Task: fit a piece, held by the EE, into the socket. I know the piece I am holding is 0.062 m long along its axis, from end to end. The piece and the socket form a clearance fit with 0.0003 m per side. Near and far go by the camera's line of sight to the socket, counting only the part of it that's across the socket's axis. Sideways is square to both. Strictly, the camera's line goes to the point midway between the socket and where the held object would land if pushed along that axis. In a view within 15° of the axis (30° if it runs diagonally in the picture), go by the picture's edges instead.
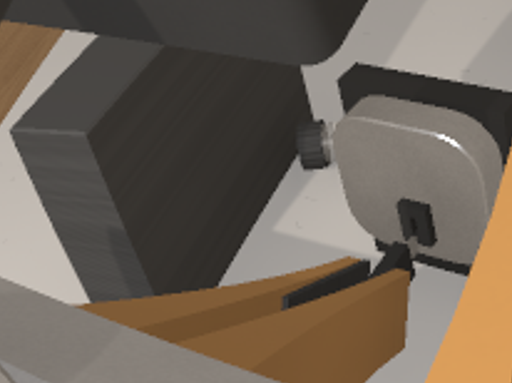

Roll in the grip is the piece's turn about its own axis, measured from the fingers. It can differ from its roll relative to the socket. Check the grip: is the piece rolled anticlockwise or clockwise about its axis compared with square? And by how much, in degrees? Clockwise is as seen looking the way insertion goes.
Unclear from this view: probably between 25° clockwise and 25° anticlockwise. A closer look or another angle would help.

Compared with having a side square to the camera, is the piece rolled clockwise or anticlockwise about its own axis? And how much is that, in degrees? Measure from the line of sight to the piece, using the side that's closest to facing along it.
Hard to tell from this view: probably between 4° anticlockwise and 54° anticlockwise. I'd look again from closer, or from another side.

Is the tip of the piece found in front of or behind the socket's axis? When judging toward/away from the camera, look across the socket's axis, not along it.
behind

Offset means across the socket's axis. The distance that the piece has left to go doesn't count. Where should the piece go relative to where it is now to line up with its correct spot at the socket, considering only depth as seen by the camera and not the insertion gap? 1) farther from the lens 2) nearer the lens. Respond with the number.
2

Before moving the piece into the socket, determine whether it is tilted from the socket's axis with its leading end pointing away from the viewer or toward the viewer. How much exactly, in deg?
Unclear from this view: somewhere between 22° toward and 6° away. I'd look again from closer, or from another side.

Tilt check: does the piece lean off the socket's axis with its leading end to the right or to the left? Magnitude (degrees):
left, 3°

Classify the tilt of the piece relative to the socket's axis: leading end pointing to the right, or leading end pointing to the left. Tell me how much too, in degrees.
left, 3°

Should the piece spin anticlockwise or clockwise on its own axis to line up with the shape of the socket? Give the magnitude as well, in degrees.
Unclear from this view: probably between 23° clockwise and 27° anticlockwise. A closer look or another angle would help.

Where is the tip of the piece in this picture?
[415, 242]

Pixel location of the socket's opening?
[414, 226]

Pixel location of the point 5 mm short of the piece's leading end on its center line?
[405, 257]

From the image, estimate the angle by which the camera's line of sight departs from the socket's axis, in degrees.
53°

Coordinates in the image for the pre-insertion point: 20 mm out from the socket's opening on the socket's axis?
[366, 286]

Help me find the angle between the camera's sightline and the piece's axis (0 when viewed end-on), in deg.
54°

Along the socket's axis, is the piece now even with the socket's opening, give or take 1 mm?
yes

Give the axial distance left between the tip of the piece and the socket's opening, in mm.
0.2 mm

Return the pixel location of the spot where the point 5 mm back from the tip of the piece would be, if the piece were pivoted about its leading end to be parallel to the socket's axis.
[404, 256]

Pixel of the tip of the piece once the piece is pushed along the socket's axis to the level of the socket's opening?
[416, 241]

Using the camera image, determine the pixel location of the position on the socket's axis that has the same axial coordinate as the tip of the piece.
[413, 226]
